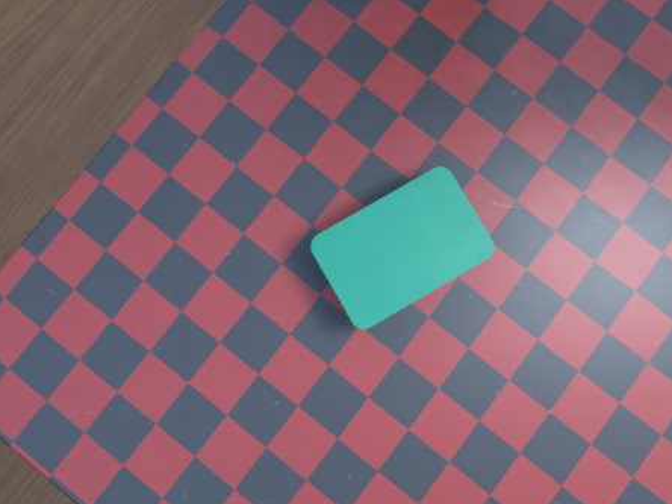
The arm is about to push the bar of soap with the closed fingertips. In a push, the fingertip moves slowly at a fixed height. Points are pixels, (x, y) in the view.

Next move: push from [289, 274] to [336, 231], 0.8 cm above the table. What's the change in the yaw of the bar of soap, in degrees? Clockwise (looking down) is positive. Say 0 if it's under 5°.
25
